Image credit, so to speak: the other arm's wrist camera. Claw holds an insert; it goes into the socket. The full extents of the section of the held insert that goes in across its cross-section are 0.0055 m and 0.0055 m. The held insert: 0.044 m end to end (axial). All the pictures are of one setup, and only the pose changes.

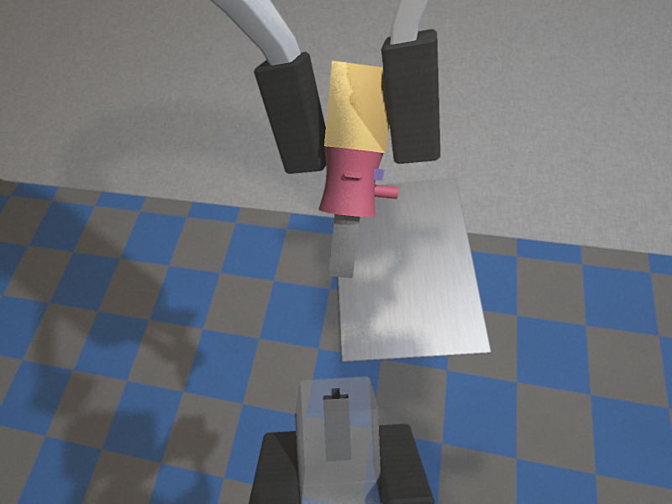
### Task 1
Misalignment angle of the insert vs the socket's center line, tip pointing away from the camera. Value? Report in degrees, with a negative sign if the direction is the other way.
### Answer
11
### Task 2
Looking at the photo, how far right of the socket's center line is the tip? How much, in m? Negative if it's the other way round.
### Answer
0.002
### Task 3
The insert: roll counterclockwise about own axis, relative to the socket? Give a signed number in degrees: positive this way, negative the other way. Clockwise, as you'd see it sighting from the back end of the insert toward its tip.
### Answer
1
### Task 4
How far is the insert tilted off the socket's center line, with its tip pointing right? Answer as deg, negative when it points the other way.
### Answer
-8
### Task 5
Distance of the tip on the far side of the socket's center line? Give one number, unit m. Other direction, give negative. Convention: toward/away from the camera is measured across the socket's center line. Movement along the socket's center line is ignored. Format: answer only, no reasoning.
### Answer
0.000
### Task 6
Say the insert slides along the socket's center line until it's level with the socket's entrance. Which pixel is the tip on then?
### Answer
(345, 392)
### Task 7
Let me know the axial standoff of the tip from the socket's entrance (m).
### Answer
0.028 m

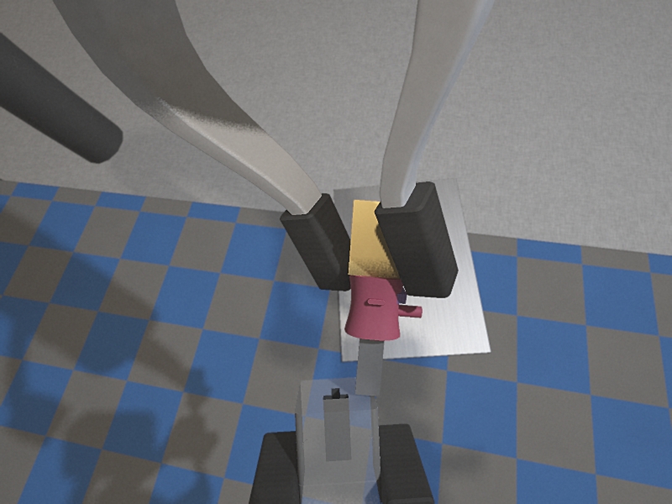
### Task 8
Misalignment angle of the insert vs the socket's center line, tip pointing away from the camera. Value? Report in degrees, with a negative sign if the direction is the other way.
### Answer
5
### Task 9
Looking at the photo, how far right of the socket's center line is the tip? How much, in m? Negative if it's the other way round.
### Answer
0.007
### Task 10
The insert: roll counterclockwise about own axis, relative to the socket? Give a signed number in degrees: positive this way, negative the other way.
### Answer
-5
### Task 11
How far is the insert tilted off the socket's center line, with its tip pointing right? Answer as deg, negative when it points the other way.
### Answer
-7
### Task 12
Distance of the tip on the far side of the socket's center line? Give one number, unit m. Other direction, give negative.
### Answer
0.000
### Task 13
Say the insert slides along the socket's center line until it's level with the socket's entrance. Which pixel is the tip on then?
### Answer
(367, 392)
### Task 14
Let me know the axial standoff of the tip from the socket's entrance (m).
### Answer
0.001 m
